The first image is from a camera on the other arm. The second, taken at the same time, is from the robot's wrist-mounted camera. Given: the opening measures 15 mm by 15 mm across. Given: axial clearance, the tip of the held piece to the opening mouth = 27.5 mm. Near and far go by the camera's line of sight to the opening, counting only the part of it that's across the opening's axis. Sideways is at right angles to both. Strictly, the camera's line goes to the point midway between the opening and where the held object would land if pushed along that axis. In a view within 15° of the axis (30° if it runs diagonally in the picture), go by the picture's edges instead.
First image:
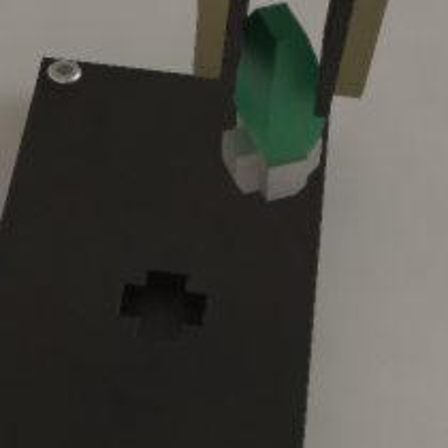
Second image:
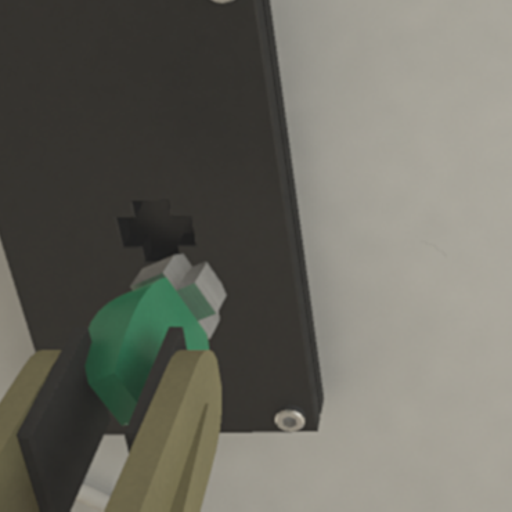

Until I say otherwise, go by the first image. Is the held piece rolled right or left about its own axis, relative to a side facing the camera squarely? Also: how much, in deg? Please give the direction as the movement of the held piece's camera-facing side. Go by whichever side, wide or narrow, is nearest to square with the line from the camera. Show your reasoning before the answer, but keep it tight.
Across its tip, its midline runs from (238, 183) to (299, 169)
Square to the camera, that would run from (236, 174) to (301, 178)
So it's rolled about 24° right
Answer: 24 degrees right
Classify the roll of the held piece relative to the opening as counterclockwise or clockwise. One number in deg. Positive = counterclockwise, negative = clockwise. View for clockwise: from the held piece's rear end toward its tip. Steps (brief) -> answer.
Across its tip, its midline runs from (238, 183) to (299, 169)
Matched to the opening, that would run from (236, 173) to (301, 179)
So it's rolled about 25° counterclockwise
Answer: 25
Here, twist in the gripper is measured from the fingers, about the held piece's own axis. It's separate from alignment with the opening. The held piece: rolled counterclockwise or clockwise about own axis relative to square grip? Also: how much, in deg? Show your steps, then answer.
Across its tip, its midline runs from (238, 183) to (299, 169)
Square in the fingers, that would run from (236, 173) to (301, 179)
So it's rolled about 27° counterclockwise
Answer: 27 degrees counterclockwise
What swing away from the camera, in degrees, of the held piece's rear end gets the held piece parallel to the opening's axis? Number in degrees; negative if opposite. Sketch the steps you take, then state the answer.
If it were straight, the held piece would be seen about 43° from end-on
It's seen about 47° from end-on
Its rear end leans 47 - 43 = 4° away from the camera, so its tip points toward the camera
Answer: -4
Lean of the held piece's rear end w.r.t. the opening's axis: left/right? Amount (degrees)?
4 degrees left
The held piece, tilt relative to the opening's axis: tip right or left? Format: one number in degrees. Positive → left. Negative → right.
-4
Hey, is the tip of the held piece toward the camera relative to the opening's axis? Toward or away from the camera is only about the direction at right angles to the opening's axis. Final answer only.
no
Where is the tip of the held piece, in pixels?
(268, 176)
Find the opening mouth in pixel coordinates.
(162, 303)
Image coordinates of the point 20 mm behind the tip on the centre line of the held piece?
(276, 80)
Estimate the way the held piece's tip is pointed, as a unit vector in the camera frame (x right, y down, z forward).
[0.04, 0.65, 0.76]
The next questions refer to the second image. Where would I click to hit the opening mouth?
(156, 232)
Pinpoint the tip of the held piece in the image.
(188, 283)
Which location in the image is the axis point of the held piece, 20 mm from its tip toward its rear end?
(145, 353)
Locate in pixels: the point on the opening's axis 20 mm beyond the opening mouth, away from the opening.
(125, 295)
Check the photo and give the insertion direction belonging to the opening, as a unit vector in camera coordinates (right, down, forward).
[0.00, -0.48, 0.88]
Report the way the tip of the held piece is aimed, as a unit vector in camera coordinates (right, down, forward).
[0.07, -0.40, 0.91]
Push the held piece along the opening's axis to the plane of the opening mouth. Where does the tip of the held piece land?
(224, 196)
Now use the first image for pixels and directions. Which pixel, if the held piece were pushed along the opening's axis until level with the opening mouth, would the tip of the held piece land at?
(250, 278)
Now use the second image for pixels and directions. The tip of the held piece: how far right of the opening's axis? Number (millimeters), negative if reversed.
9.2
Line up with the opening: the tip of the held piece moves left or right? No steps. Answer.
left
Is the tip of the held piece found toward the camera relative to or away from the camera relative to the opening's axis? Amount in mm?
14.5 mm toward
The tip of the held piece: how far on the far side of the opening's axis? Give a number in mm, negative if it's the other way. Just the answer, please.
-14.5
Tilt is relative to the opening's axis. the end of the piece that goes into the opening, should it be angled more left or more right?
left
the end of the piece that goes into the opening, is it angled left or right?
right
